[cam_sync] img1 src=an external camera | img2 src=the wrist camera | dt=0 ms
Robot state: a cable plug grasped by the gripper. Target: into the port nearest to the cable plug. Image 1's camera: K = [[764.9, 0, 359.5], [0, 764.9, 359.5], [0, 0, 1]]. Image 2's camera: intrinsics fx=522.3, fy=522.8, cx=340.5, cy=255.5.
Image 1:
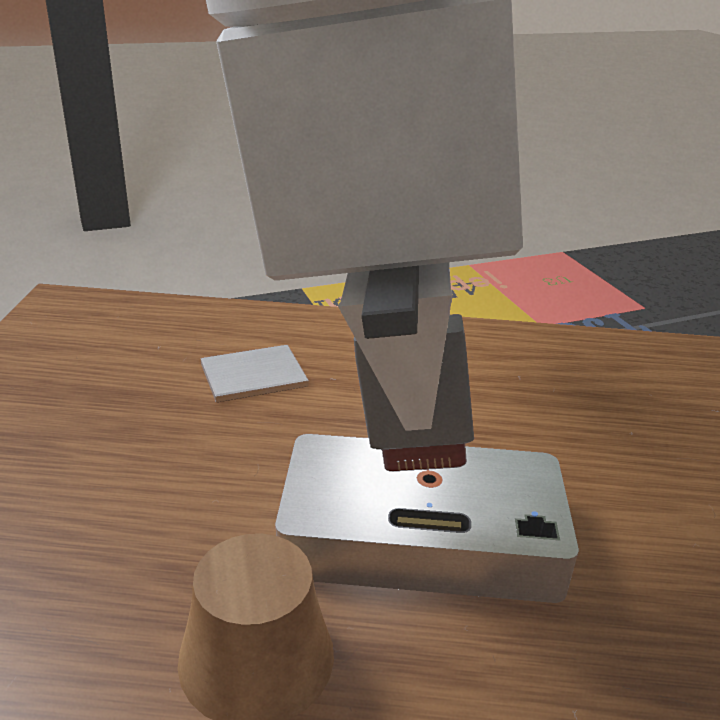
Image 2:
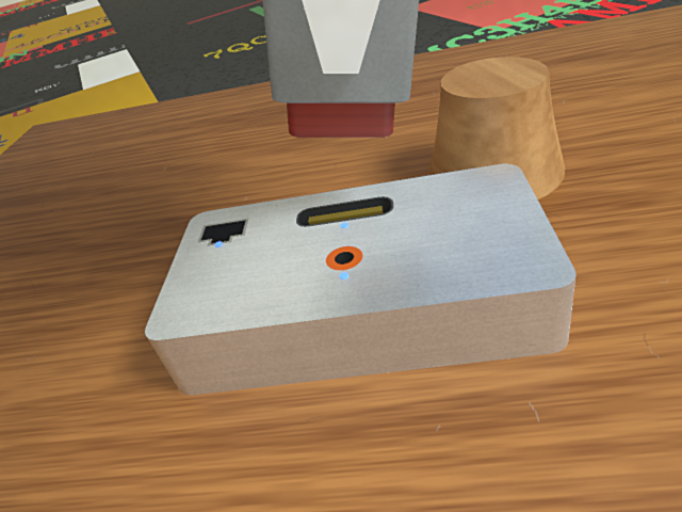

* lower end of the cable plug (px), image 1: (425, 463)
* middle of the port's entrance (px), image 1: (429, 520)
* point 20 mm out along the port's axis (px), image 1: (435, 471)
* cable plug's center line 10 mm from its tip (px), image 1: (421, 435)
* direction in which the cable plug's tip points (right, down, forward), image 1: [0.14, 0.88, 0.45]
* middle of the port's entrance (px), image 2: (344, 211)
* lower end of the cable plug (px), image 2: (340, 130)
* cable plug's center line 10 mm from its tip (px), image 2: (340, 90)
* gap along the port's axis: 23 mm
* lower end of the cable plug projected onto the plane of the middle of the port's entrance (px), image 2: (357, 209)
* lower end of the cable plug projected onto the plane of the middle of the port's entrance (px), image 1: (418, 519)
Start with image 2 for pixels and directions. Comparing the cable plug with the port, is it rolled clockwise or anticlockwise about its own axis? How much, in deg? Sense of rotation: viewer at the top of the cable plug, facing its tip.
0.1 degrees anticlockwise
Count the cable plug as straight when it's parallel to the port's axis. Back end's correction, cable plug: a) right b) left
b
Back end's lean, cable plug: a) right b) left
a
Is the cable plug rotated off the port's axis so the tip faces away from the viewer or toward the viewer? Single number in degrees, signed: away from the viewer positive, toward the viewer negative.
+5.4
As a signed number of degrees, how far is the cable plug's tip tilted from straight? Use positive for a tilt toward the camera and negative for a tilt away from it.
-5.4°
